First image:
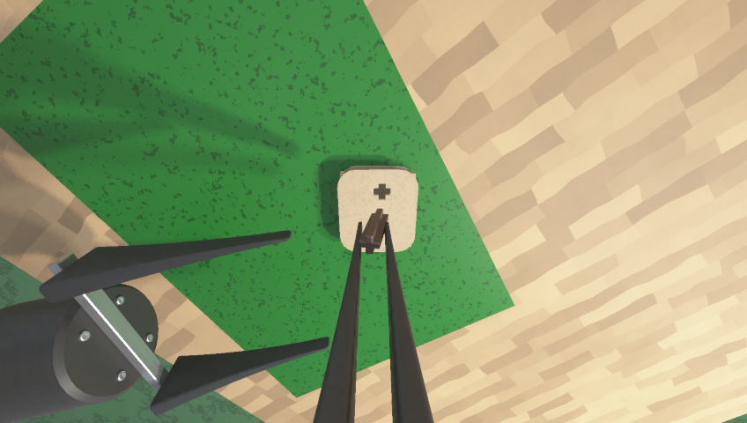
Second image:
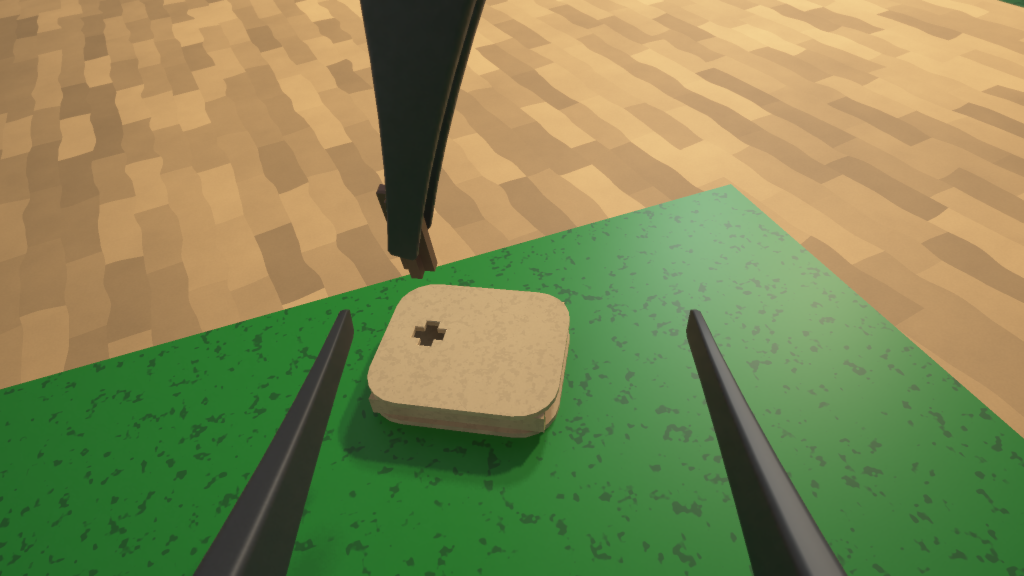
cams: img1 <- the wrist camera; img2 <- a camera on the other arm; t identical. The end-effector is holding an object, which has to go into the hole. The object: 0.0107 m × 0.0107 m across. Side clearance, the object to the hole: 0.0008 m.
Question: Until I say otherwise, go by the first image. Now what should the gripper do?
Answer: Swing the object's rear end 11° right, pivoting on its tip. Shift the object 2.7 mm right and 3.5 mm toward the camera. Then slide it straight in.
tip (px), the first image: [380, 215]
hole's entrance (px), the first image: [381, 191]
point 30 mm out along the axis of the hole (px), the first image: [383, 207]
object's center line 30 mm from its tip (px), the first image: [371, 238]
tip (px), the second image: [421, 267]
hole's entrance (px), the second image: [428, 333]
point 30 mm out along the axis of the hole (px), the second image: [415, 274]
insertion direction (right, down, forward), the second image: [0.05, 0.73, 0.68]
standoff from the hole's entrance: 35.6 mm
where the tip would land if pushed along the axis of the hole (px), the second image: [436, 338]
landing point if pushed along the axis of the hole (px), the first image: [378, 196]
